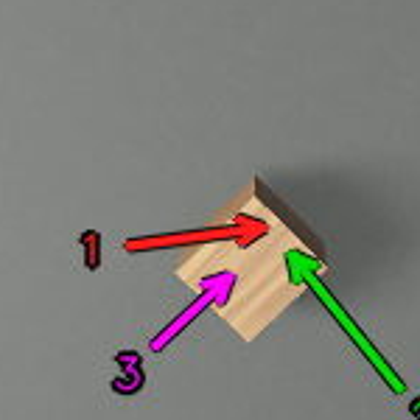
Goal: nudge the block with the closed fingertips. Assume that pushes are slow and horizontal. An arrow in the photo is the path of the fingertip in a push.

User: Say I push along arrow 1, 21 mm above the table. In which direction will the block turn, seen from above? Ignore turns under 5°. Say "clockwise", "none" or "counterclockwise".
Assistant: clockwise
